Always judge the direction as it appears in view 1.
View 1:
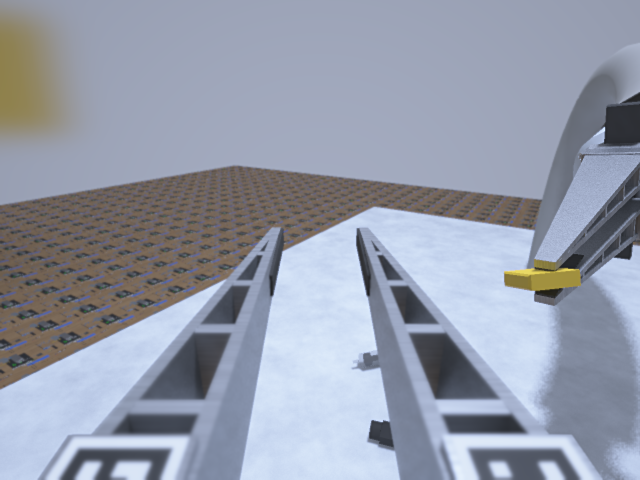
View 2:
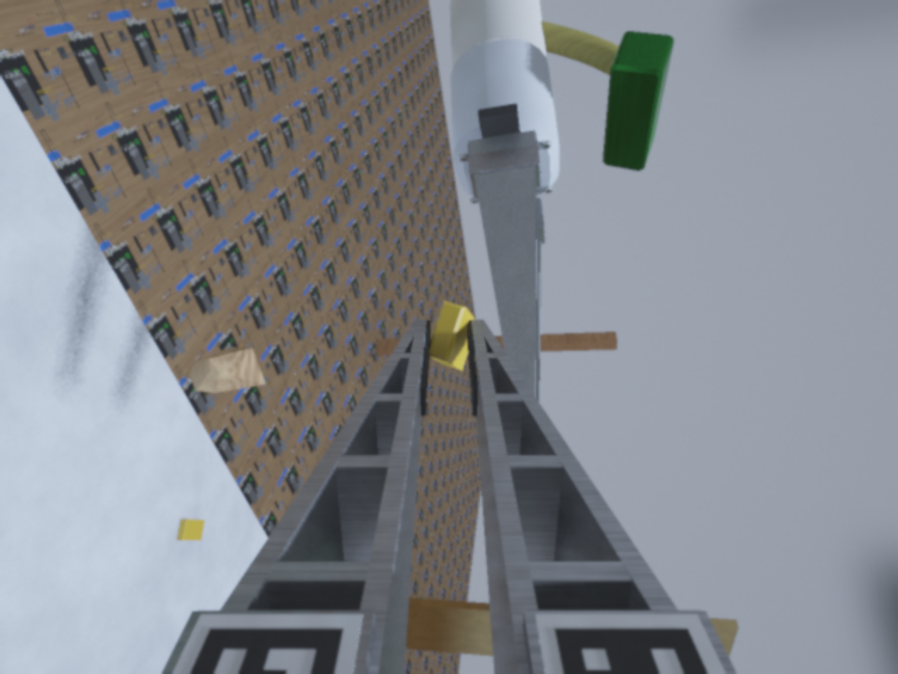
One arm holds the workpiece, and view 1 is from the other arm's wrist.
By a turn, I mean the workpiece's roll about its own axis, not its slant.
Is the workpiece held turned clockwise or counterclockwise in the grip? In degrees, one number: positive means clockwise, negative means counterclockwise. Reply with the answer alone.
-19
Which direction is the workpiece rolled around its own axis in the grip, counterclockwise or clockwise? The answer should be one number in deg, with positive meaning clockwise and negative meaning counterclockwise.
-19
